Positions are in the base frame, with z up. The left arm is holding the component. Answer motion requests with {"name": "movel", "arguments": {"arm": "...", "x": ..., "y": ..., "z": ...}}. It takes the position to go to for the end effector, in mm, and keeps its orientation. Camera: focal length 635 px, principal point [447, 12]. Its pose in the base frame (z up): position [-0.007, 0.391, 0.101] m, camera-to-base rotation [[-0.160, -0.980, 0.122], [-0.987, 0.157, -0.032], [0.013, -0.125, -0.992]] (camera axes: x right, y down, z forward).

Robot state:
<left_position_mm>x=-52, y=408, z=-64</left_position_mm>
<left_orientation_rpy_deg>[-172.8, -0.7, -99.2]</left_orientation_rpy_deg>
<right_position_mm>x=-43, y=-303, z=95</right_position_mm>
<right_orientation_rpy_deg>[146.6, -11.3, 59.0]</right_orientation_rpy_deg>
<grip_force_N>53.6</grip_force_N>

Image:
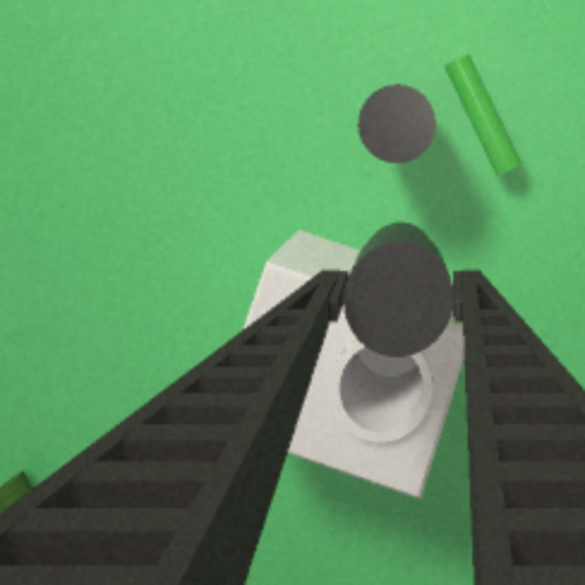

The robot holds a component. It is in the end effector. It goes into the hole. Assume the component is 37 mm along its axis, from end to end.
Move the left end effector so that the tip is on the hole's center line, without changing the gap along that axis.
{"name": "movel", "arguments": {"arm": "left", "x": -90, "y": 420, "z": -64}}
